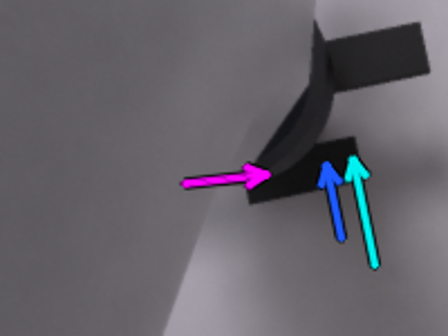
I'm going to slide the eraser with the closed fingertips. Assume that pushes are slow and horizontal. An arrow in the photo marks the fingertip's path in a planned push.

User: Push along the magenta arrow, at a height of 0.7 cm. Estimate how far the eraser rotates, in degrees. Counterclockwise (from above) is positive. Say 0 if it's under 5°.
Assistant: 0
